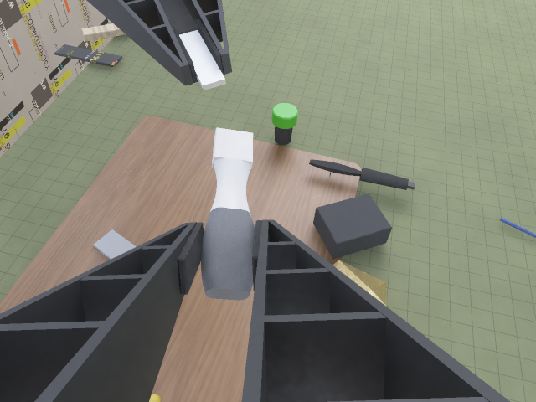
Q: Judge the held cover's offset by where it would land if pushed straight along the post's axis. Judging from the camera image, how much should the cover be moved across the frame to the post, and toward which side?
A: 2.8 mm toward the right

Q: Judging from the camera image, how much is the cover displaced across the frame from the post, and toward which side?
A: 2.8 mm toward the left

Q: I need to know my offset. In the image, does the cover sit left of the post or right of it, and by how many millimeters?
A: Left of it, 2.8 mm

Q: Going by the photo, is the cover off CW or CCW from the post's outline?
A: It's off 16° CW.

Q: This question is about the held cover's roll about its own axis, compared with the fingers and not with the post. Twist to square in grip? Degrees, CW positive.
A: -15°

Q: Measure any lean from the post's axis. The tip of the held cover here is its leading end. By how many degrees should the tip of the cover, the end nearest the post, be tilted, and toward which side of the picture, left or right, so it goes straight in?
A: 21° to the left

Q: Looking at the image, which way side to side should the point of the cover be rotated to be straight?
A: Left

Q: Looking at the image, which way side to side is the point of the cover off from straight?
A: Right
